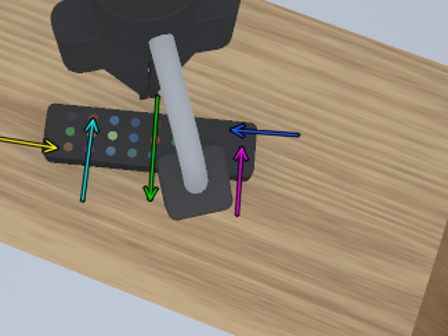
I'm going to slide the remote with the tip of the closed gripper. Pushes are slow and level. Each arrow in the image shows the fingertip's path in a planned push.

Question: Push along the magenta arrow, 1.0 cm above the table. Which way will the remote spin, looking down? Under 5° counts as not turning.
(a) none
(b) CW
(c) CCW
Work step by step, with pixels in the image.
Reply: The push goes from [237, 214] to [241, 148].
In the image, it goes mostly up.
The center of mass is at [149, 142].
The push's line passes right of the center of mass.
Pushing up, right of the center of mass, turns it counterclockwise.
Answer: c
